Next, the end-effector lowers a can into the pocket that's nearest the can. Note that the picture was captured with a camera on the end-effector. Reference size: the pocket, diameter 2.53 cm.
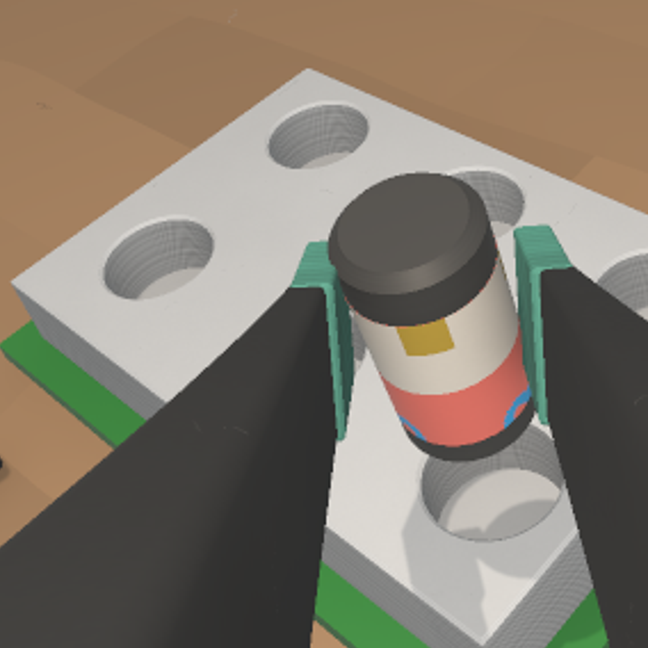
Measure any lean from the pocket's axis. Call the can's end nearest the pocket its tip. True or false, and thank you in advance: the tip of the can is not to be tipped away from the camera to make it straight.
True
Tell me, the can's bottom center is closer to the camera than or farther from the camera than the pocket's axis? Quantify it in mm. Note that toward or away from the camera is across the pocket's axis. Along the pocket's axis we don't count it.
5.3 mm closer
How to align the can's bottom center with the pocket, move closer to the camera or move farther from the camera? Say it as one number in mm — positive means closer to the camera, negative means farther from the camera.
-5.3
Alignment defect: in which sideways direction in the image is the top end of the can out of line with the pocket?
Left
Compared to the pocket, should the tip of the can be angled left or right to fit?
Left.
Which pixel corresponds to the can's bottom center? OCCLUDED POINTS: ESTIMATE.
(471, 407)
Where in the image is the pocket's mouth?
(491, 473)
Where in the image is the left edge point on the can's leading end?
(416, 424)
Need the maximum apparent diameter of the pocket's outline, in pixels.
144
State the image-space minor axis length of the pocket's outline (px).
120
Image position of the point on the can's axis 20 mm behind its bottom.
(442, 328)
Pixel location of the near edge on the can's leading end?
(483, 454)
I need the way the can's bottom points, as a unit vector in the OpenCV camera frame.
[0.22, 0.72, 0.66]
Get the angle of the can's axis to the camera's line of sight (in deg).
37.2
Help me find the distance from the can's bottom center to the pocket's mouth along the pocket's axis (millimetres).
25.0
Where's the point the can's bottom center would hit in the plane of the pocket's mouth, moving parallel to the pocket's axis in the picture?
(495, 498)
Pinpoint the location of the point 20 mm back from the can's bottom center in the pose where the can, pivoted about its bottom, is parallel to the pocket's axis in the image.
(450, 322)
